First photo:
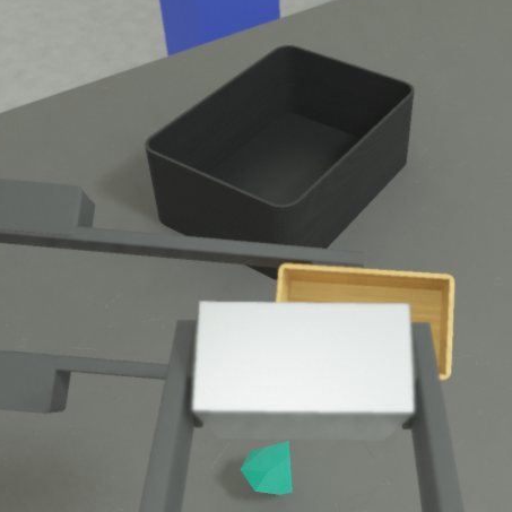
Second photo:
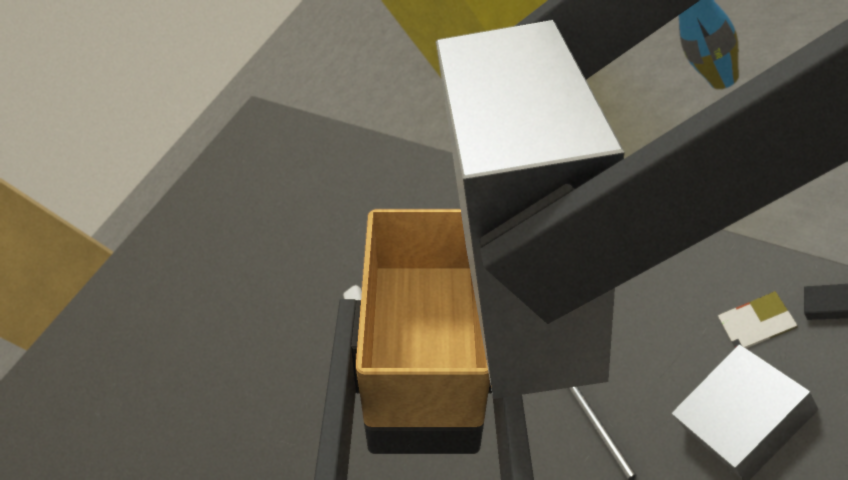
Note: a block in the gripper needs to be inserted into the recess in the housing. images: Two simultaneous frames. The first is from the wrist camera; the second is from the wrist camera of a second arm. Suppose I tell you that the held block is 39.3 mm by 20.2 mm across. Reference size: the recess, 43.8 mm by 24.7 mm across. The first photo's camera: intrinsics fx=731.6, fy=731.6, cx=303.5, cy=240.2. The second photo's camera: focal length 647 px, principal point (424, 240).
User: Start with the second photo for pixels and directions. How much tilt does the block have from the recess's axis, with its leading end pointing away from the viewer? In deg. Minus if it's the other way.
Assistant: -4

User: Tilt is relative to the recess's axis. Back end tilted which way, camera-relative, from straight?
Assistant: Away from the camera.

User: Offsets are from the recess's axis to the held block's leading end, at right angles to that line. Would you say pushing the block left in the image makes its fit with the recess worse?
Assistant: No

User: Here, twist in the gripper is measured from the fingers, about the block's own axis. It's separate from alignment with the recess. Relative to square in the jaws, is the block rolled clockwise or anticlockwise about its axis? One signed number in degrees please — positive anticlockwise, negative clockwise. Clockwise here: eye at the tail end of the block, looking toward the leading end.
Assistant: 0

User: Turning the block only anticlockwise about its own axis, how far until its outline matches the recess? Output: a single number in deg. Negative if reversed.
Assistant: -4

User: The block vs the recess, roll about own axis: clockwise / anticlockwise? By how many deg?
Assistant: anticlockwise, 4 degrees

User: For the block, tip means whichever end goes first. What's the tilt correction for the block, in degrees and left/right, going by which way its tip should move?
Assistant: 9° left

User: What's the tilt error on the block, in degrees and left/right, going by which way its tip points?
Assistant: 9° right

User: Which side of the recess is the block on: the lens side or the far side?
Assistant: the lens side

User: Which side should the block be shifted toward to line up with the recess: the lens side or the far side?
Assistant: the far side

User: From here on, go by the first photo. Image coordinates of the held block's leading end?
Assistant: (301, 396)

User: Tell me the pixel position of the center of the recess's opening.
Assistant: (362, 320)

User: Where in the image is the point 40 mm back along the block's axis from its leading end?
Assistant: (303, 365)

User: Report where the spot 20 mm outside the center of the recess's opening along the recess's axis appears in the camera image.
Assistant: (361, 310)

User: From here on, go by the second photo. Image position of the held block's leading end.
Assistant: (528, 308)

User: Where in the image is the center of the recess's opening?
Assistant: (424, 281)

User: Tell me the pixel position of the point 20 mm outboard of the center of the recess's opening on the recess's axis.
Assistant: (424, 217)

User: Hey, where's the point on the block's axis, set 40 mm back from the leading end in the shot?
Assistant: (518, 138)

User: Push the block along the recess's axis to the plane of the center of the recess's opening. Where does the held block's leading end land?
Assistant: (524, 332)

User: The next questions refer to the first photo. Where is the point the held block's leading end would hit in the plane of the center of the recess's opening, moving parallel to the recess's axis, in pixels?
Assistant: (304, 397)
